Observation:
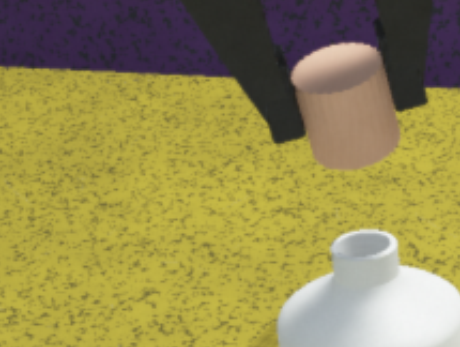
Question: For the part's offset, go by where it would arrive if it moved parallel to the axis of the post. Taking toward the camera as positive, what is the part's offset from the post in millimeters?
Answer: 5 mm
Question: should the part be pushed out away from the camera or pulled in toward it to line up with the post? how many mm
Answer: pushed out away from the camera, 5 mm
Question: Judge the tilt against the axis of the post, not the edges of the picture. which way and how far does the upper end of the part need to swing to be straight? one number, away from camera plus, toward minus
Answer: +10°
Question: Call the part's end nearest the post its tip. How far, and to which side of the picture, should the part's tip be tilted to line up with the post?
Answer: 8° to the left
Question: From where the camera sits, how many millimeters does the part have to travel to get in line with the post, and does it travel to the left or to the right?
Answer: 1 mm, to the left
